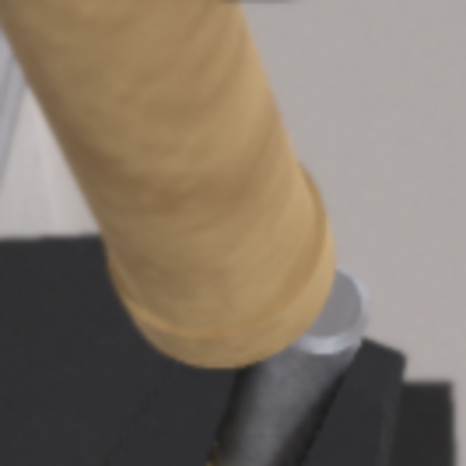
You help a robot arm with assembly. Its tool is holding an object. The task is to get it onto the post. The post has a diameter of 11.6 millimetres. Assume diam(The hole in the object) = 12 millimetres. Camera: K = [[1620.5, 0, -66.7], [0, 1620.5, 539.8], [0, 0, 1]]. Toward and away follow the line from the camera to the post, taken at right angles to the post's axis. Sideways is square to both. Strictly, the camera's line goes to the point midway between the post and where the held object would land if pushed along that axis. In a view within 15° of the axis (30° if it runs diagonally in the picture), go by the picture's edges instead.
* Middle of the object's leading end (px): [229, 270]
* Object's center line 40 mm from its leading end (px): [139, 59]
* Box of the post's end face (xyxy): [279, 265, 361, 337]
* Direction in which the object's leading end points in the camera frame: [0.34, 0.26, 0.90]
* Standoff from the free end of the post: 15 mm
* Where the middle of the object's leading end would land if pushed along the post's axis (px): [209, 339]

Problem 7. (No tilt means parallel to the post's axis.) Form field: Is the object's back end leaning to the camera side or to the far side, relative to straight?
The back end leans 10° to the camera side.

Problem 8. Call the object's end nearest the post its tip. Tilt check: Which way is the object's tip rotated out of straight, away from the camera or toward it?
The tip is rotated 10° away from the camera.

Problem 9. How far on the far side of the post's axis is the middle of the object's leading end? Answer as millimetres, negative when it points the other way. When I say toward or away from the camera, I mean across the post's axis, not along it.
-9

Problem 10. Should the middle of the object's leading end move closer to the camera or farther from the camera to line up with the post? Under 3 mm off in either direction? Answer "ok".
Farther
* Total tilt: 19 degrees
